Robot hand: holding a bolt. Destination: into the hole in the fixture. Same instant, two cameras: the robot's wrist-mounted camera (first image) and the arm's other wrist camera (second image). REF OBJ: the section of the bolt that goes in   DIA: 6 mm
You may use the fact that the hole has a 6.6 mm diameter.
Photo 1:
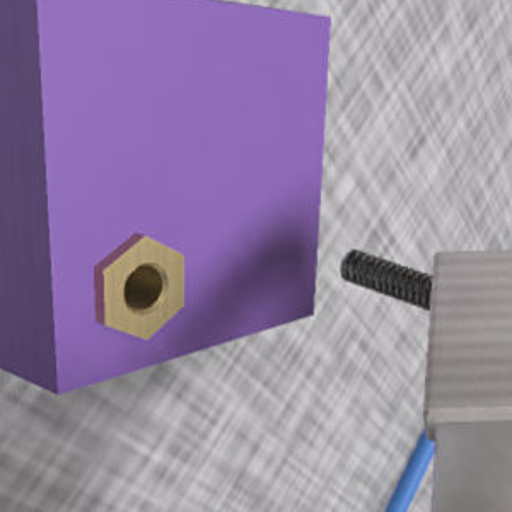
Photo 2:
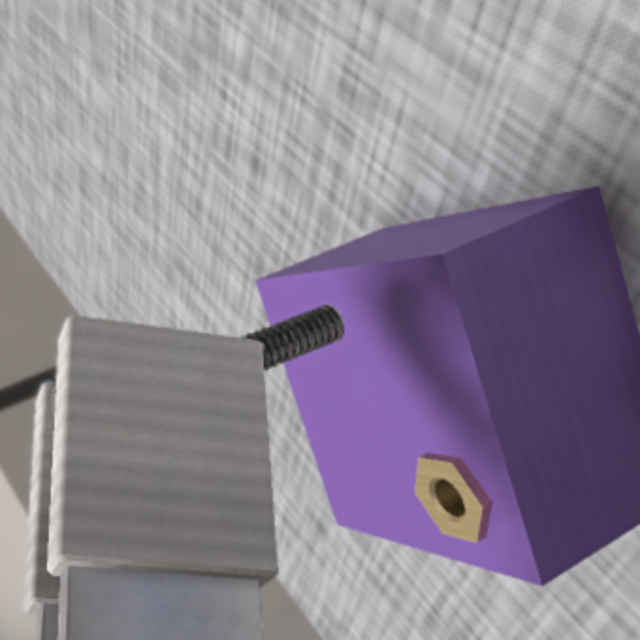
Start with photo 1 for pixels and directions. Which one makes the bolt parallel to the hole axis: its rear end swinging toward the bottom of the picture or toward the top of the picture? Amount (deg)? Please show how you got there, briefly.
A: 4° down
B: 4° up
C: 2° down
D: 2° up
Tip at (349, 264)
10 mm back along its center line: (398, 281)
If it were straight, that would be at (396, 278)
The difference has a component of 2.2 px toward the bottom of the picture
At about 5.95 px/mm, that's 2.2 / 5.95 = 0.4 mm
Its rear end leans asin(0.4 / 10) = 2° that way, so its tip points toward the top of the picture
Answer: D

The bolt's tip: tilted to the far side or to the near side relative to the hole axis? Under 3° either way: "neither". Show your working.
If it were straight, the bolt would be seen about 54° from end-on
It's seen about 58° from end-on
Its rear end leans 58 - 54 = 4° to the far side, so its tip points to the near side
Answer: near side

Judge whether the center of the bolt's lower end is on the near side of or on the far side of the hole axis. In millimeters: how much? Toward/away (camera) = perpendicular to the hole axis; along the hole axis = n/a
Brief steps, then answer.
Photo 1: tip at (349, 264), hole at (146, 289)
Photo 2: tip at (332, 322), hole at (447, 499)
Let g be the gap along the axis, d the offset away from photo 1's camera, and s the offset downward in photo 1
s ≈ -13.4 mm
In photo 1 it looks 28.4 mm out along the axis: 0.68 g + 0.73 d + 0.05 s = 28.4
In photo 2 it looks 0.2 mm out along the axis: 0.84 g - 0.41 d - 0.36 s = 0.2
Solving: g = 9.6 mm, d = 30.9 mm
Answer: far side, 30.9 mm
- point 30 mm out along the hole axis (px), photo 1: (308, 346)
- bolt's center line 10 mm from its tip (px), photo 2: (279, 343)
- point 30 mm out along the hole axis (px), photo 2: (294, 585)
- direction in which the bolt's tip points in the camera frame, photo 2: [0.85, -0.32, 0.41]
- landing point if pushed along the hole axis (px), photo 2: (382, 300)
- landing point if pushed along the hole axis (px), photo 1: (306, 251)
